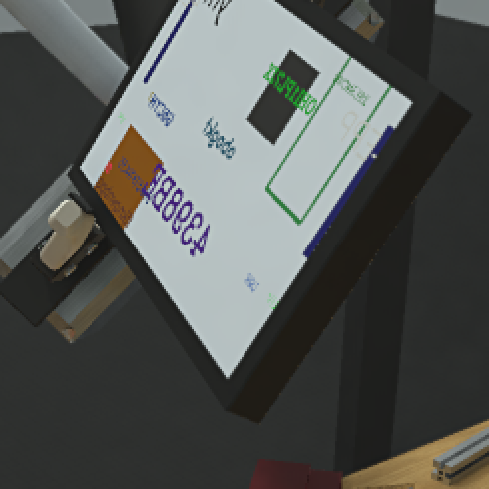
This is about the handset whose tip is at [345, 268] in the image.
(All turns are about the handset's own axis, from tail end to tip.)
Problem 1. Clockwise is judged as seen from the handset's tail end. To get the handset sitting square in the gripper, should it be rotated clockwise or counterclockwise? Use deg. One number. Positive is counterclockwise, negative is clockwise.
14.9
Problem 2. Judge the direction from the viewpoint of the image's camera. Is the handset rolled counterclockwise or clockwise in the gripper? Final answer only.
Counterclockwise
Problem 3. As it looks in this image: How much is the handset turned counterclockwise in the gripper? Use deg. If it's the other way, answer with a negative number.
14.9
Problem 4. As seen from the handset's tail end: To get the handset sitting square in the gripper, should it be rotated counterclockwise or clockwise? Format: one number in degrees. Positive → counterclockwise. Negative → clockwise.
14.9
